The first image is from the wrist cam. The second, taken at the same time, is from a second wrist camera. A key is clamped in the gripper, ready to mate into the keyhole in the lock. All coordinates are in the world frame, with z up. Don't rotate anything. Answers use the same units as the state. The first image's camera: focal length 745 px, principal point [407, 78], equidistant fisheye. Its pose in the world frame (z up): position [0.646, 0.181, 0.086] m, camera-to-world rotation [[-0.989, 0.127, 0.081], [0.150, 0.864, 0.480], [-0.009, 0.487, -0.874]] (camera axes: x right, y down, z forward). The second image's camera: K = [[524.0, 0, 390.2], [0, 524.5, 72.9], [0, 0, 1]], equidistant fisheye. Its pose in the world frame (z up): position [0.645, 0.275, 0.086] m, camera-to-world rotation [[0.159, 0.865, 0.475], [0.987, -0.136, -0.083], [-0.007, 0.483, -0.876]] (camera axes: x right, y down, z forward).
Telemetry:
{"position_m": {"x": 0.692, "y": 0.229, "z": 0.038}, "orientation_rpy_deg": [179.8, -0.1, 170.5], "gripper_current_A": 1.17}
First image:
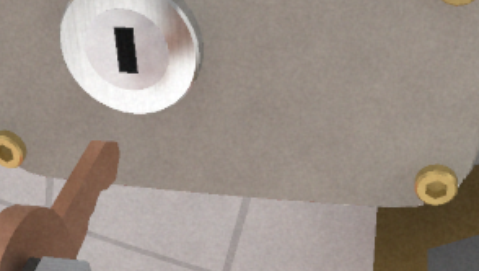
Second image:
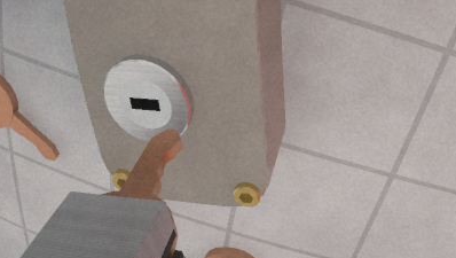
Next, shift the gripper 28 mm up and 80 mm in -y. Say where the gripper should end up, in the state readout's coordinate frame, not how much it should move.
{"x": 0.692, "y": 0.149, "z": 0.066}

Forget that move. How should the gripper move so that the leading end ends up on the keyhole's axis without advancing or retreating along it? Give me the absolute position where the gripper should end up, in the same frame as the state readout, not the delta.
{"x": 0.690, "y": 0.220, "z": 0.038}
